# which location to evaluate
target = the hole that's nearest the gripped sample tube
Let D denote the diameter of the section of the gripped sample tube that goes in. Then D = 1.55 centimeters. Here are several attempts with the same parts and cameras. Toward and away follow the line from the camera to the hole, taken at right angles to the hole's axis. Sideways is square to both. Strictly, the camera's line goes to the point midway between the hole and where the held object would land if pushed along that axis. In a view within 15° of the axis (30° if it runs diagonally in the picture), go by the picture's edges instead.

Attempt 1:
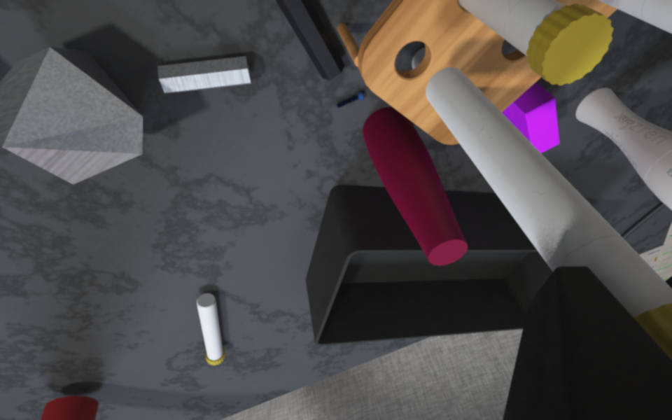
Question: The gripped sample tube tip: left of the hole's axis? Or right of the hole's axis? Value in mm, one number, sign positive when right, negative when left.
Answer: 3.2
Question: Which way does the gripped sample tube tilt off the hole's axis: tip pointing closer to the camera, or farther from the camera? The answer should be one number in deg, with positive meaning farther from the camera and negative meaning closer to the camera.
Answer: 0

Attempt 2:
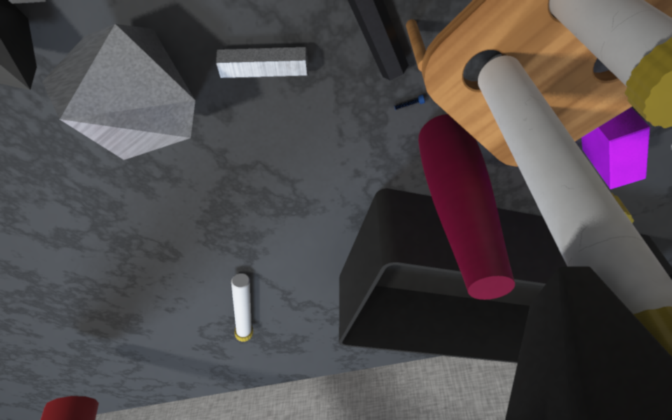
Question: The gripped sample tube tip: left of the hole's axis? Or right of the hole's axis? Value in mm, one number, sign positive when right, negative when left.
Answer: 3.3
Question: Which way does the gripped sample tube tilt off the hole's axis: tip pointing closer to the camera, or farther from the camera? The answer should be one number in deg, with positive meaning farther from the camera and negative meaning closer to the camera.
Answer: 0

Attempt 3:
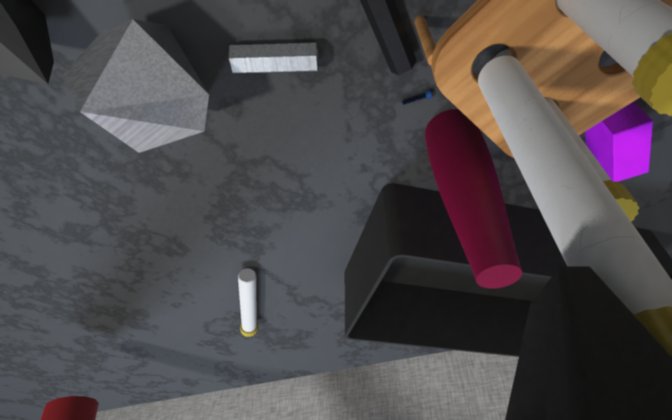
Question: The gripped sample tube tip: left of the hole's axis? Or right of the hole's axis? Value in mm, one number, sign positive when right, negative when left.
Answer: -0.1
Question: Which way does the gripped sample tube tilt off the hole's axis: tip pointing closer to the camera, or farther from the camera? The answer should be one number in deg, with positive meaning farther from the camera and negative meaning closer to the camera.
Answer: 0

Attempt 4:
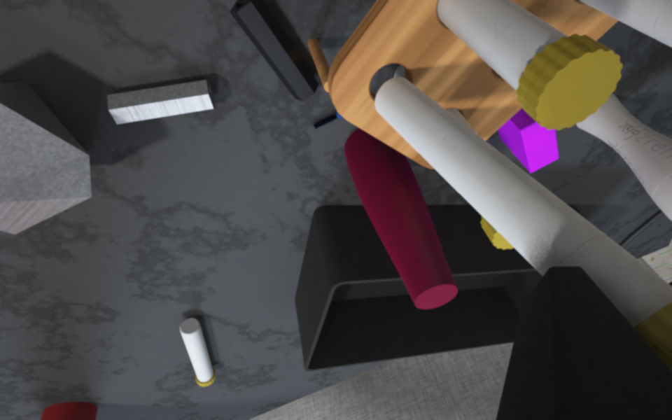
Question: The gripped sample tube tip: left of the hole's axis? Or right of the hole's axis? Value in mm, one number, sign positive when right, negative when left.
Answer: -1.8

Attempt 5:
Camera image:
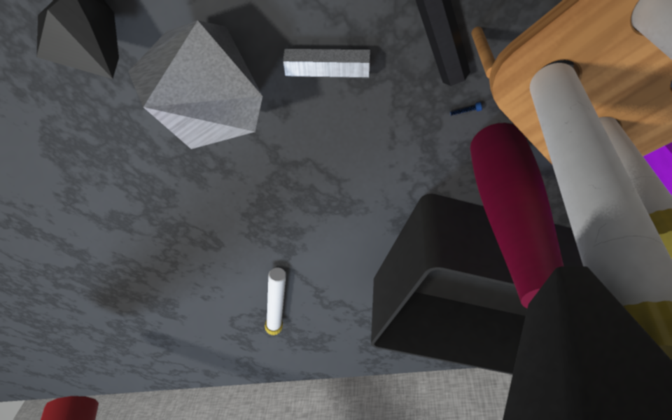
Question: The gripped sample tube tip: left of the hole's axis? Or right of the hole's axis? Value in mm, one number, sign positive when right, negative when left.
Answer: -1.3
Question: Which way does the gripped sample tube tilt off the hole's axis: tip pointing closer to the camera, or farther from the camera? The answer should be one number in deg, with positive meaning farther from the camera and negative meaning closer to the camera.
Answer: 5

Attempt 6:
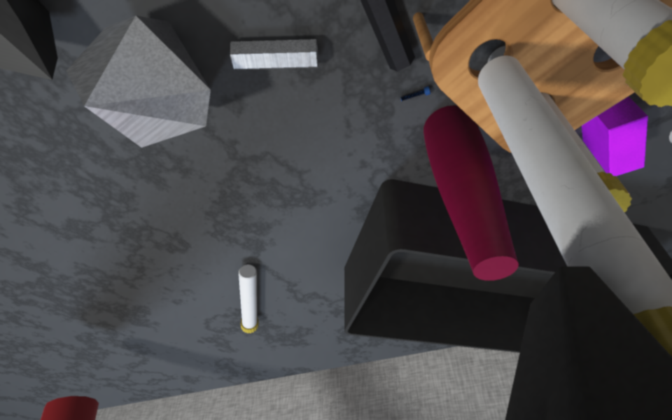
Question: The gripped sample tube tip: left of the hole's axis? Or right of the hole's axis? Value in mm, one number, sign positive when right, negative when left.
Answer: 0.0
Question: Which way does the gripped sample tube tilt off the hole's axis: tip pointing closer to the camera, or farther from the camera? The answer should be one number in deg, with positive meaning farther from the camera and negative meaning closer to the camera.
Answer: 0

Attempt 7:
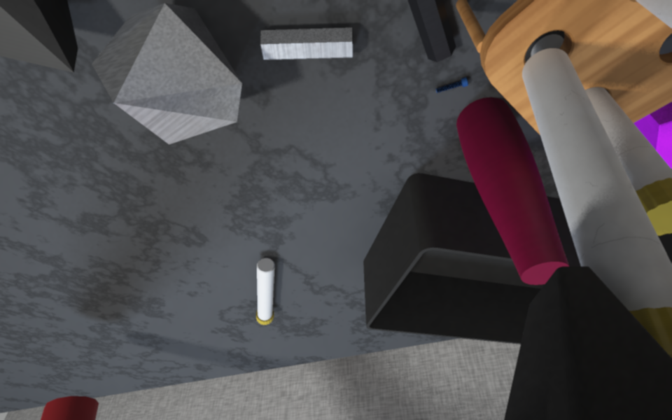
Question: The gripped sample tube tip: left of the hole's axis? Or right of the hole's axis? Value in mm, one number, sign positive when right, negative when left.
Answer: -3.5
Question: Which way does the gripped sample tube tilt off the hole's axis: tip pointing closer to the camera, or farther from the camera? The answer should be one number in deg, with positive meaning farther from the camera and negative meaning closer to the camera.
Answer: 7

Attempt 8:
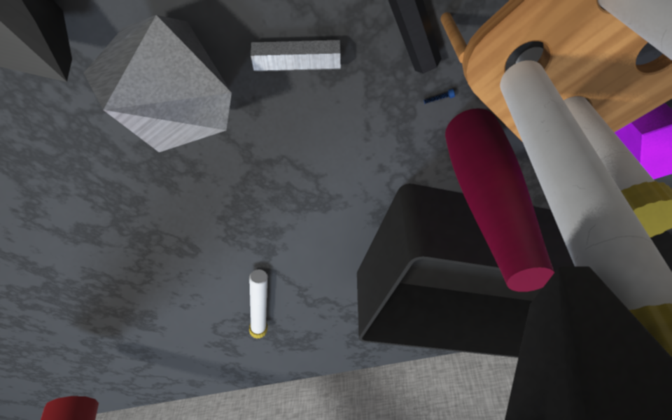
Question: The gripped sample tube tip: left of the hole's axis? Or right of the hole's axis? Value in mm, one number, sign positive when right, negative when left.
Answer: -4.8
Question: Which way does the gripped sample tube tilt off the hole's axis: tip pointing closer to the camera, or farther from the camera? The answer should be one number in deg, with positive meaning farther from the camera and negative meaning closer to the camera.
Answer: 4
